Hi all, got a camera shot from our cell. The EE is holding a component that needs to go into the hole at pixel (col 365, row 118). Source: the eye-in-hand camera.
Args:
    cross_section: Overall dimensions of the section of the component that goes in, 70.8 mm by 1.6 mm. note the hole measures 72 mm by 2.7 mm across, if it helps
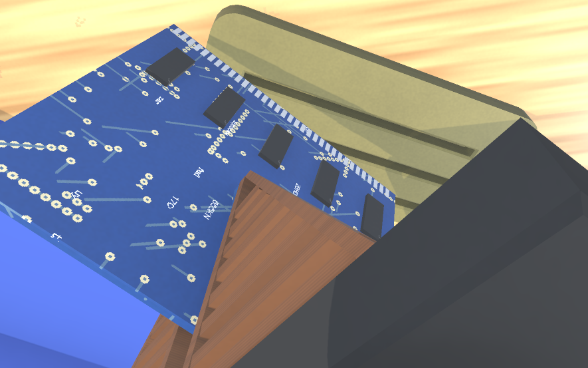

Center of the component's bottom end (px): (288, 115)
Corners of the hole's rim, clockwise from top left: (246, 73), (474, 150), (469, 157), (243, 82)
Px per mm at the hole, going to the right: 3.6
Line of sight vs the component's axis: 29°
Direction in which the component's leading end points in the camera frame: [0.22, -0.52, 0.82]
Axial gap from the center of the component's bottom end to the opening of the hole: 10.8 mm
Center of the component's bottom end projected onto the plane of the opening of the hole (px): (288, 95)
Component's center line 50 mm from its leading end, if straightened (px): (286, 267)

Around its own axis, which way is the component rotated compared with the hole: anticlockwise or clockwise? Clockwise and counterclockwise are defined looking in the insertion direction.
Clockwise

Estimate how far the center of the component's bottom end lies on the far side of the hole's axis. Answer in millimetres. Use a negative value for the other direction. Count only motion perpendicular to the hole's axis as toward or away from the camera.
-10.5

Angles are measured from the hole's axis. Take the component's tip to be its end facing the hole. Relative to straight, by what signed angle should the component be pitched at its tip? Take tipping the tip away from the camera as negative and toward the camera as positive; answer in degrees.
+6°

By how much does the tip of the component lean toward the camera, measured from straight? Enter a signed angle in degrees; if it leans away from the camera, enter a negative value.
-6°
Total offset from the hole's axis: 22.7 mm
